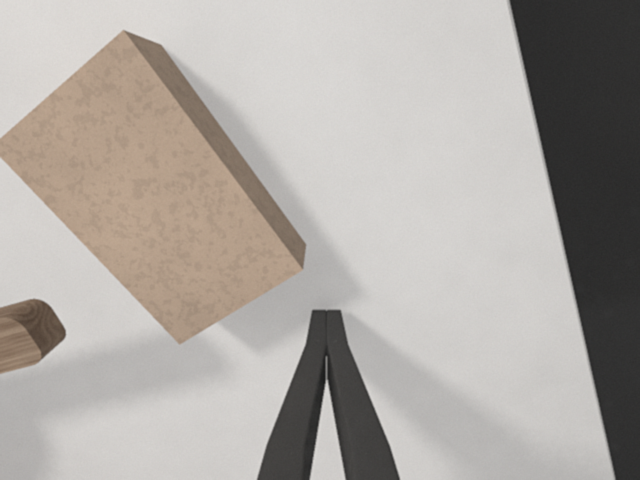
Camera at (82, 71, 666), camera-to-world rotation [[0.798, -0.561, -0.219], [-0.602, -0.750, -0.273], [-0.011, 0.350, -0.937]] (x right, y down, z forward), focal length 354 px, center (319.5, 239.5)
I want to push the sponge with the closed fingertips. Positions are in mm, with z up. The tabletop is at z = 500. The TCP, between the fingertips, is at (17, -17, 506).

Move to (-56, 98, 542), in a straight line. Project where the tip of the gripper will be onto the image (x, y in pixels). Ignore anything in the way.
(2, 274)

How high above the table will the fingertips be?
42 mm

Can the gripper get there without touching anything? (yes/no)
no
